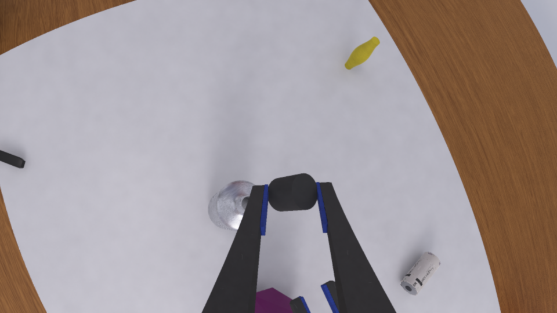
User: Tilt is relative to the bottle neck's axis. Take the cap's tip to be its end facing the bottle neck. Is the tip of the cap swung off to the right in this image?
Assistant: No.
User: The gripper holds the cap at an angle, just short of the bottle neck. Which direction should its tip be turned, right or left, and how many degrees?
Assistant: Right, 22 degrees
